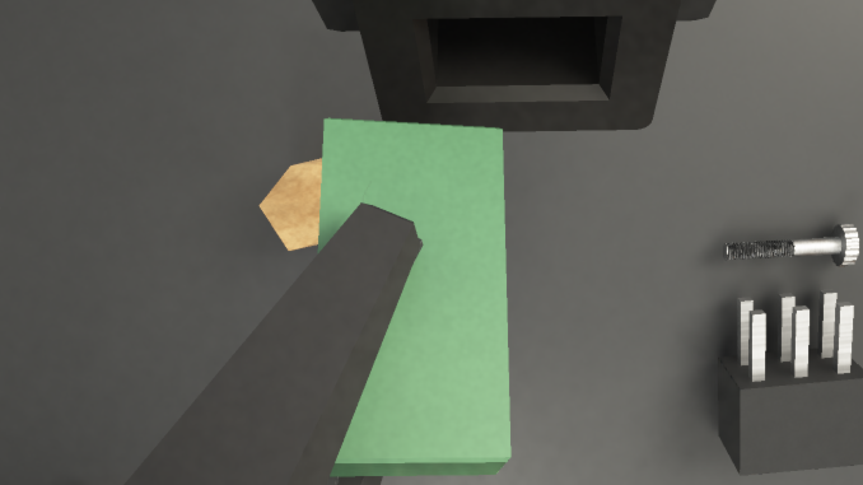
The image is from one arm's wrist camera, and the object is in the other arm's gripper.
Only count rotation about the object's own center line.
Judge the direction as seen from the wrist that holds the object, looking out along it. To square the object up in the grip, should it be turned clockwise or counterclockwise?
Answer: counterclockwise

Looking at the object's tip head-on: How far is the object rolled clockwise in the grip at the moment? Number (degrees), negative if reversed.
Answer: -8

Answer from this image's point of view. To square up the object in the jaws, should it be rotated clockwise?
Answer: no

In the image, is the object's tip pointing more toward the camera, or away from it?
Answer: away
